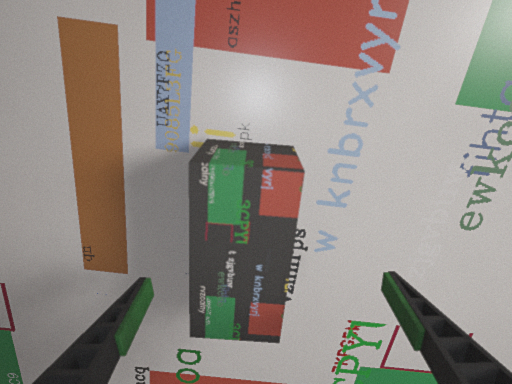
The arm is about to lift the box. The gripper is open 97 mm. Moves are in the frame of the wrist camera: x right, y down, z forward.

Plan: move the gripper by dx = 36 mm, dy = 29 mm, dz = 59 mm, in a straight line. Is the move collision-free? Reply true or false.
false

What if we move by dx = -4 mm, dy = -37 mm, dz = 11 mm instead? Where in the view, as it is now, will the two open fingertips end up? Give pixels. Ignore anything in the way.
(151, 199) and (362, 193)

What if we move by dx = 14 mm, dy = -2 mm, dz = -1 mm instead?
(184, 282) and (415, 277)

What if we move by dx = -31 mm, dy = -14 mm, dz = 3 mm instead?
(83, 252) and (305, 246)

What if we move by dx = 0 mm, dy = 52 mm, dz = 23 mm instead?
(168, 374) and (362, 371)

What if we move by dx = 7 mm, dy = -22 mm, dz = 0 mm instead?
(170, 234) and (399, 228)

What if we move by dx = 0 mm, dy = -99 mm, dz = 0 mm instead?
(152, 55) and (380, 46)
